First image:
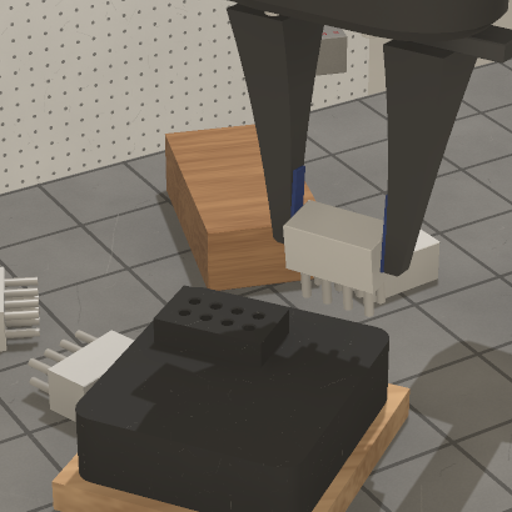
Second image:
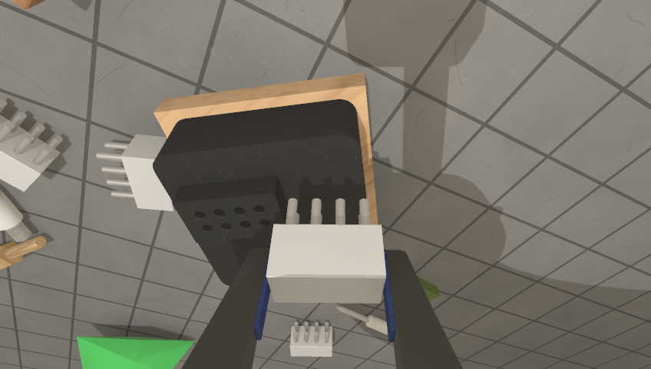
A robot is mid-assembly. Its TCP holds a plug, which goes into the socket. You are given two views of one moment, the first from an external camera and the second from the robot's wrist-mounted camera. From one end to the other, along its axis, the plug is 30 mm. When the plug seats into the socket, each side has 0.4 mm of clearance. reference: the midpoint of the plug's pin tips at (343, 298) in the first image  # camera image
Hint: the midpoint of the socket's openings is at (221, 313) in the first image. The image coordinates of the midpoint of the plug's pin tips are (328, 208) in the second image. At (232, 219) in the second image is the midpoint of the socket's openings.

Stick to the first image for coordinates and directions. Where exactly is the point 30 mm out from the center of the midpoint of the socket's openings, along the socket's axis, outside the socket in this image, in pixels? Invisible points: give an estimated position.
(220, 237)
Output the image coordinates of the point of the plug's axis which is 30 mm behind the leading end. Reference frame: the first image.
(339, 224)
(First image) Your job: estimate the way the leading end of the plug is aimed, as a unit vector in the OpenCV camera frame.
[0.05, 0.83, 0.56]
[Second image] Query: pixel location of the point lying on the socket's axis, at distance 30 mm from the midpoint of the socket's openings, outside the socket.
(214, 286)
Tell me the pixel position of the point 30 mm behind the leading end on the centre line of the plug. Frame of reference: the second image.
(326, 290)
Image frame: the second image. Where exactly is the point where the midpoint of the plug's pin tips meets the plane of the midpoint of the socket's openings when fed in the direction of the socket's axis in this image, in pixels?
(328, 188)
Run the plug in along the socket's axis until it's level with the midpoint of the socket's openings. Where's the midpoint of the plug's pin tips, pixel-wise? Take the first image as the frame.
(343, 323)
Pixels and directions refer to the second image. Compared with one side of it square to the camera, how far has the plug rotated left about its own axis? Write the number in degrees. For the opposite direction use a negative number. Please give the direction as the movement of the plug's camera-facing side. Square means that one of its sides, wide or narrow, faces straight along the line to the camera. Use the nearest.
2
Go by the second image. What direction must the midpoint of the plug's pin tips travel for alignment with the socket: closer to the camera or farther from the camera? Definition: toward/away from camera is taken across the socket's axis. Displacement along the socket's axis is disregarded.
Farther
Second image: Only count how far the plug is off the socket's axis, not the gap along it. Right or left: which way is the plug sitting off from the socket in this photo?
right
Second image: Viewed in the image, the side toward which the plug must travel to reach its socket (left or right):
Left
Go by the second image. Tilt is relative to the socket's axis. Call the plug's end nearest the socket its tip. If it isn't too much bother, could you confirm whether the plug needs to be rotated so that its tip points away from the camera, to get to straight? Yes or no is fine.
Yes
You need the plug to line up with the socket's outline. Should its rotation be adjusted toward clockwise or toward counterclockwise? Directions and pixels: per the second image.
It should be adjusted toward counterclockwise.
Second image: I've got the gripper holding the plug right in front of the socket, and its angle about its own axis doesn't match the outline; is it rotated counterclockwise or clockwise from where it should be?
It's rotated 8° clockwise from where it should be.
